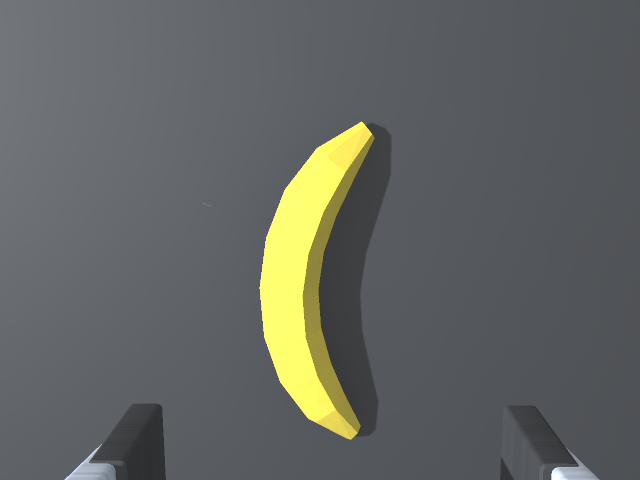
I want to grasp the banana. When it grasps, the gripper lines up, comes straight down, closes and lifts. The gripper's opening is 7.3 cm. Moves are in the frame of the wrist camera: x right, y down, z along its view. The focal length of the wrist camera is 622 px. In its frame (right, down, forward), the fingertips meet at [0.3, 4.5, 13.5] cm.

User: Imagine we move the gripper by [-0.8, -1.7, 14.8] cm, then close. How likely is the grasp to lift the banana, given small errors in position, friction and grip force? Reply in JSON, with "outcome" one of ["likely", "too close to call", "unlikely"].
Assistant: {"outcome": "likely"}

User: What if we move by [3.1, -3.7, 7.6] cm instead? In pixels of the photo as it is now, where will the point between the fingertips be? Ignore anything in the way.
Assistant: [419, 264]

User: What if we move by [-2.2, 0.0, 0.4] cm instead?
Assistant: [235, 441]

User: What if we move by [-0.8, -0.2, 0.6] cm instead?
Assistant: [297, 430]
